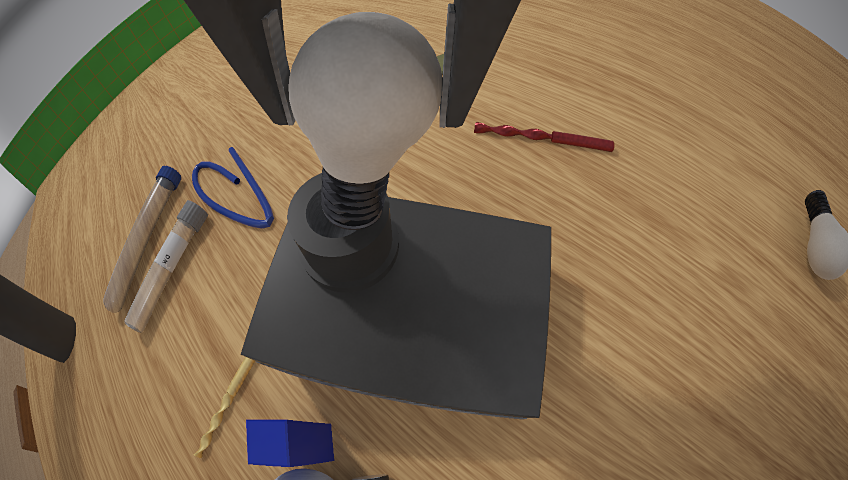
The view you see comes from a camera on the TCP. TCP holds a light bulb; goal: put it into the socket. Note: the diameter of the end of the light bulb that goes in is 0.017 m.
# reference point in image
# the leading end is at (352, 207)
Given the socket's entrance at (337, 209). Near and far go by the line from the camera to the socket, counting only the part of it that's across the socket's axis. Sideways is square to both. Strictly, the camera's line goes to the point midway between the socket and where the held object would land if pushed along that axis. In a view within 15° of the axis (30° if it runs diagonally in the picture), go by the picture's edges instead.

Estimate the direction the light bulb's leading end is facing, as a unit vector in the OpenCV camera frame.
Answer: [-0.21, 0.61, 0.76]
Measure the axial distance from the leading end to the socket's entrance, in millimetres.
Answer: 3.0 mm
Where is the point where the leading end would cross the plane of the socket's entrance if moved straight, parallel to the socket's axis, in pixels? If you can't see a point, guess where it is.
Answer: (353, 213)
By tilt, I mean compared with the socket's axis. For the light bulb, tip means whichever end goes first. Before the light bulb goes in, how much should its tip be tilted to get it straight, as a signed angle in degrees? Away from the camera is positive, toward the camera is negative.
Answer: +7°
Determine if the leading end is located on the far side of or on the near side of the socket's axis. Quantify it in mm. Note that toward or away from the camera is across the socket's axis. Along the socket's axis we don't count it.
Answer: Near side, 3.1 mm
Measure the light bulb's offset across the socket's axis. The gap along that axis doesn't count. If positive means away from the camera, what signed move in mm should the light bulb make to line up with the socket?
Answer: +3.1 mm
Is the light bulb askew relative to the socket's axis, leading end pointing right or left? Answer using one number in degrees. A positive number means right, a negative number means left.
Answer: -13
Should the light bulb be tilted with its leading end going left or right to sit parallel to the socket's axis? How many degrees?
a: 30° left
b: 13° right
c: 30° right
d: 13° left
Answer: b
